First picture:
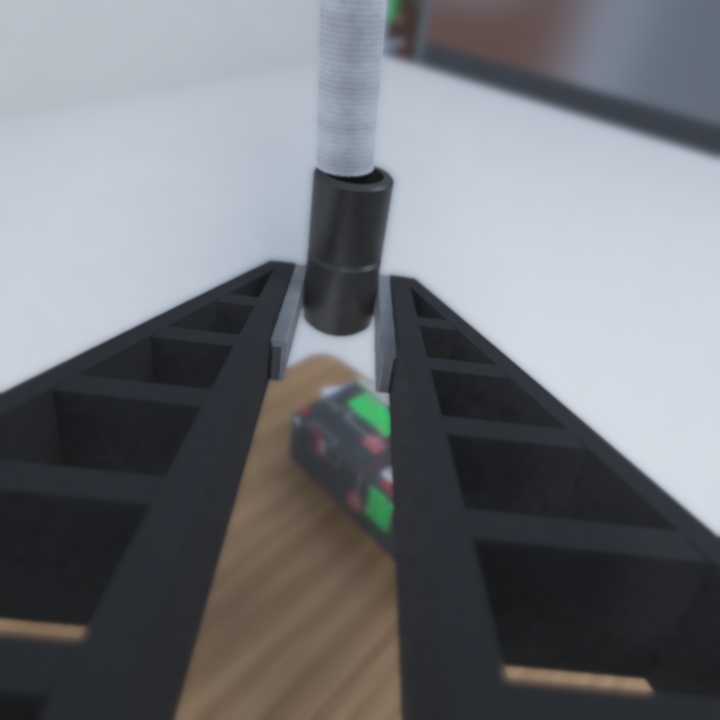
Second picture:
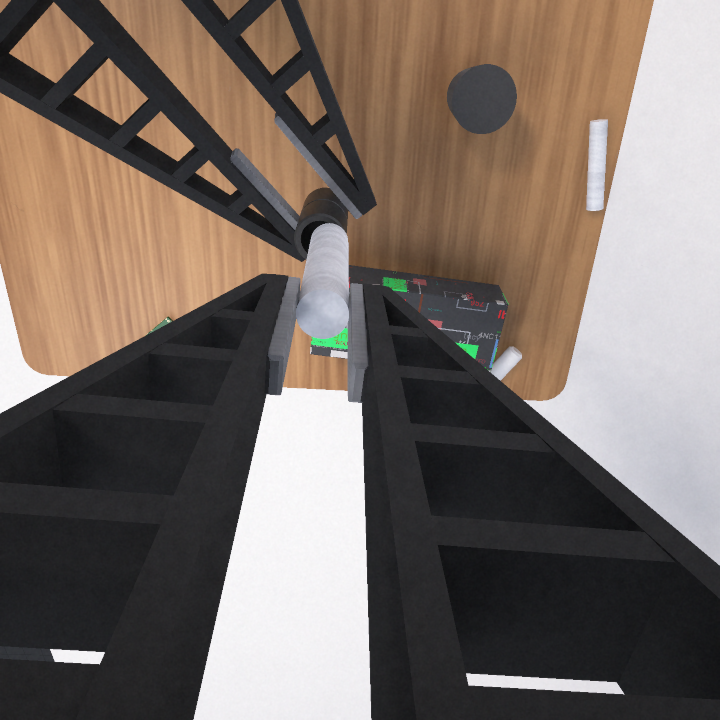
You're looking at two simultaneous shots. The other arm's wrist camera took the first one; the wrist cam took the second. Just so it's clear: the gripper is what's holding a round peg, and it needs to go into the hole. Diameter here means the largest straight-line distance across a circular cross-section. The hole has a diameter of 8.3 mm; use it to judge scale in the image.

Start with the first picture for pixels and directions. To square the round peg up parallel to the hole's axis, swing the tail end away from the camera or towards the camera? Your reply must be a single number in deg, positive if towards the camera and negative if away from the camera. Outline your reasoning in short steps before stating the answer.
If it were straight, the round peg would be seen about 72° from end-on
It's seen about 70° from end-on
Its tail end leans 72 - 70 = 2° towards the camera, so its tip points away from the camera
=> -2
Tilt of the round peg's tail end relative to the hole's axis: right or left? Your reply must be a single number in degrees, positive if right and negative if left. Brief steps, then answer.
Tip at [344, 165]
10 mm back along its center line: [348, 88]
If it were straight, that would be at [353, 88]
The difference has a component of 4.2 px left
At about 7.8 px/mm, that's 4.2 / 7.8 = 0.5 mm
Its tail end leans asin(0.5 / 10) = 3° that way, so its tip points right
=> -3
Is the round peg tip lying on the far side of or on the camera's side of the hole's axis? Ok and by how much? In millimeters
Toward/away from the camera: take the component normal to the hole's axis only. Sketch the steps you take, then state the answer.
The first picture: tip at [344, 165], hole at [354, 173]
The second picture: tip at [329, 241], hole at [320, 239]
Let g be the gap along the axis, d the offset away from the first picture's camera, and s the offset to the right in the first picture
s ≈ -1.4 mm
In the first picture it looks 0.9 mm out along the axis: 0.95 g + 0.32 d = 0.9
In the second picture it looks 2.1 mm across the axis (right is positive): 0.78 d - 0.63 s = 2.1
Solving: g = 0.4 mm, d = 1.6 mm
=> 1.6 mm to the far side
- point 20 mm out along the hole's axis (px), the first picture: [373, 4]
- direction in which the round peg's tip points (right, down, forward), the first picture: [-0.07, 0.79, 0.61]
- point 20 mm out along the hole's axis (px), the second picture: [313, 273]
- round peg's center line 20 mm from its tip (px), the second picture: [326, 270]
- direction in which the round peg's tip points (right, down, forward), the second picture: [-0.02, -0.44, 0.90]
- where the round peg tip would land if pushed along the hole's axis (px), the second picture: [329, 241]
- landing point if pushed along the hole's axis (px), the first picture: [344, 168]
